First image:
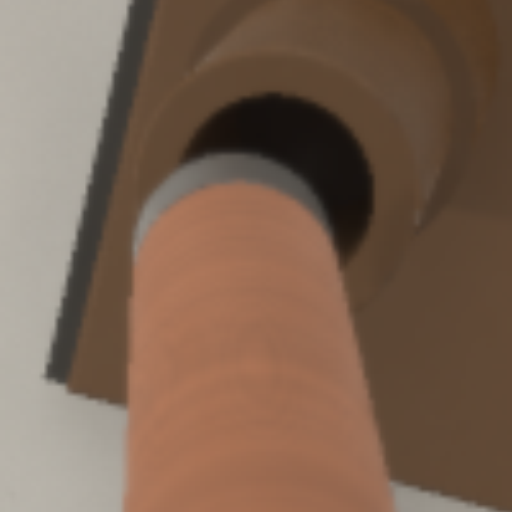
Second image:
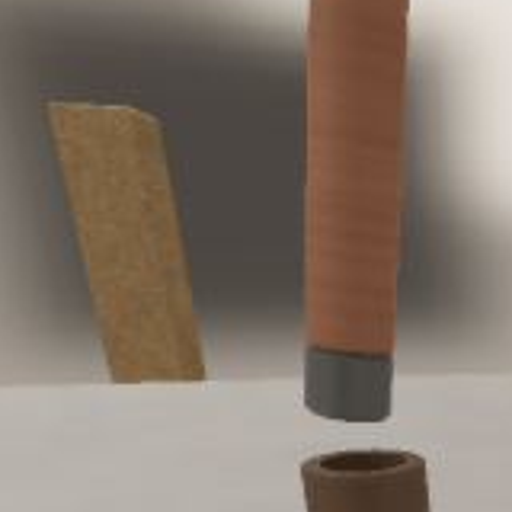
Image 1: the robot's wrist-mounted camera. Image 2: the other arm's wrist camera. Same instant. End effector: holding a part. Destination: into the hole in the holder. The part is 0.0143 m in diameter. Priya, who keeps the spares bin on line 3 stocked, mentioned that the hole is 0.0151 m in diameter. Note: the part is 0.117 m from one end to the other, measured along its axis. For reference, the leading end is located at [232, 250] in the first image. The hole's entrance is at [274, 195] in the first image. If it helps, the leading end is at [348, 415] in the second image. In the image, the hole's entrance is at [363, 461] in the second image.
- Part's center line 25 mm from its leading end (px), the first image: [240, 332]
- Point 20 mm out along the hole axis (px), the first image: [240, 247]
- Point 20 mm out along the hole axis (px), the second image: [348, 346]
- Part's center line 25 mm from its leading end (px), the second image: [352, 262]
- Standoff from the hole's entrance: 9 mm
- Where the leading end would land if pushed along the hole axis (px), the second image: [354, 465]
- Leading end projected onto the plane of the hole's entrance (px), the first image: [247, 227]
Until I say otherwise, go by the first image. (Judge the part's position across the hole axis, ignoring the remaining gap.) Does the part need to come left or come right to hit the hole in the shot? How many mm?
Right, 2 mm
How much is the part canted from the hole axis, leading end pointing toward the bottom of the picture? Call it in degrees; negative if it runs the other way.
-1
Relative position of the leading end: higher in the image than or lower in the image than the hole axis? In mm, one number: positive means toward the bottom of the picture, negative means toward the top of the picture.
2
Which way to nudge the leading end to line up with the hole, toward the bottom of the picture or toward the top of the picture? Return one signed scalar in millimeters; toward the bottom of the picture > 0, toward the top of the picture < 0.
-2
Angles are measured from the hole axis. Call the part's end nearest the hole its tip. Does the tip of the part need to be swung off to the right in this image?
Yes.
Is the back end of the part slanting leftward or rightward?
It slants rightward.
